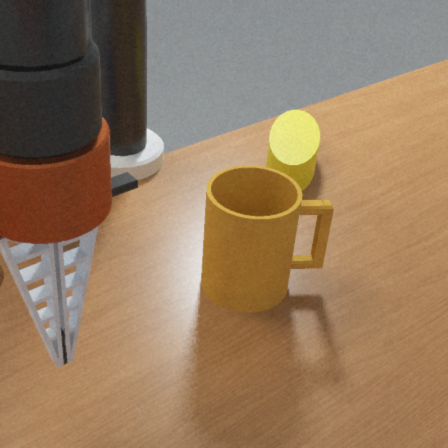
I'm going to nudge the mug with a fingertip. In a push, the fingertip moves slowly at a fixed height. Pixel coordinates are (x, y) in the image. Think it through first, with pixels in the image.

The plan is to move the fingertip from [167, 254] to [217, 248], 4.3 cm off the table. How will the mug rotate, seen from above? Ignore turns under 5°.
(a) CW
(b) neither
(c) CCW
Center of mass: [255, 244]
The line of the push goes through the center of mass.
That leaves almost no lever to turn it.
Answer: b
